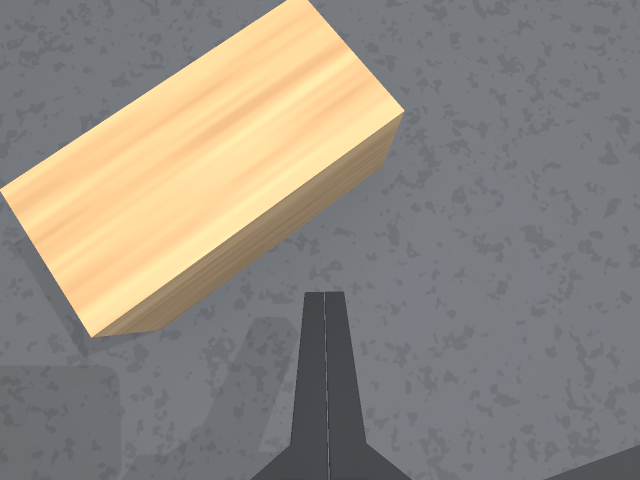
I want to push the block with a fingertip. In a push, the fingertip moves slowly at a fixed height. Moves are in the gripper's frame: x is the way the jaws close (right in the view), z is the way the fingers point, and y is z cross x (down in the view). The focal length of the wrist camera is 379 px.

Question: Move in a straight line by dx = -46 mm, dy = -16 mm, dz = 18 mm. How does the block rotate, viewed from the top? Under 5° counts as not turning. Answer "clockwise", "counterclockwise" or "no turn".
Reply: clockwise
